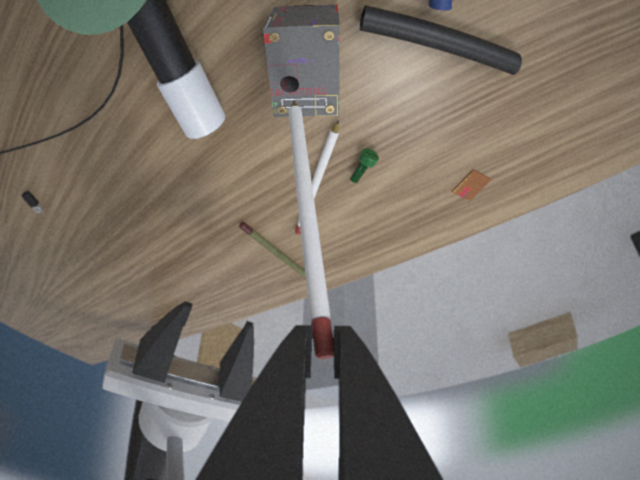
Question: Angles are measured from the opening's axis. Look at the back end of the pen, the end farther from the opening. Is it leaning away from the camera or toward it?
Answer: Away

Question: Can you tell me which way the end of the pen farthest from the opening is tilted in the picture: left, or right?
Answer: Right

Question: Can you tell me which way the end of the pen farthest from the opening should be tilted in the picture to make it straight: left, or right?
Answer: Left

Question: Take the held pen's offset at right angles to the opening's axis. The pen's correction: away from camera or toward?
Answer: Toward the camera.

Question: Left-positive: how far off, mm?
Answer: -4.0 mm

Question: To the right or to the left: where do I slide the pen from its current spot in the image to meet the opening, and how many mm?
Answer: To the left, 4.0 mm
